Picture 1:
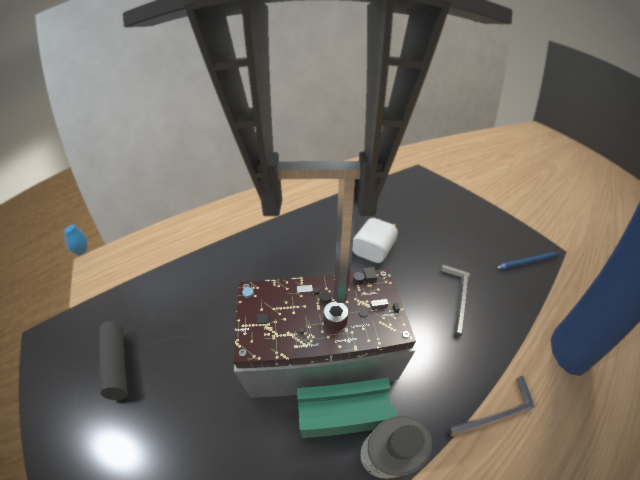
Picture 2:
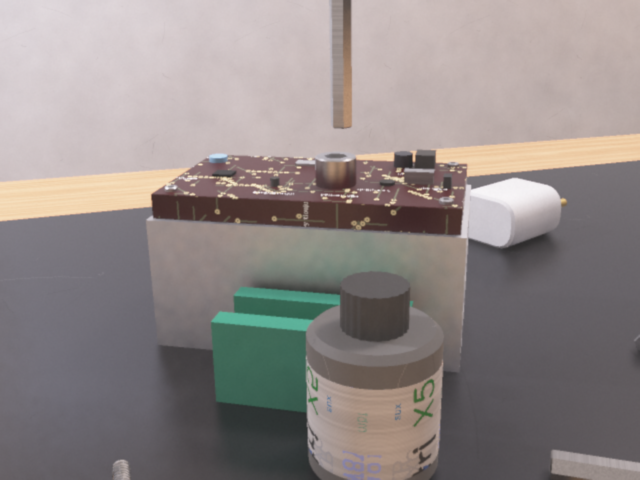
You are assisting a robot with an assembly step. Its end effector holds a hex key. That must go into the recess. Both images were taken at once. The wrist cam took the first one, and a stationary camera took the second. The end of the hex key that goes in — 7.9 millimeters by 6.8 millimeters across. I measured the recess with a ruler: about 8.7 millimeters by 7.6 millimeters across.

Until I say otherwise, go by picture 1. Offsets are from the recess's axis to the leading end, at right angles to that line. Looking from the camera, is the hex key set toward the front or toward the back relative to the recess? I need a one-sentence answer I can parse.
It is set toward the back.
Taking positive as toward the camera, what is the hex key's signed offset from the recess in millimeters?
-1.2 mm
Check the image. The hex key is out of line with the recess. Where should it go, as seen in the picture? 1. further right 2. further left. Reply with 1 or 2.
2
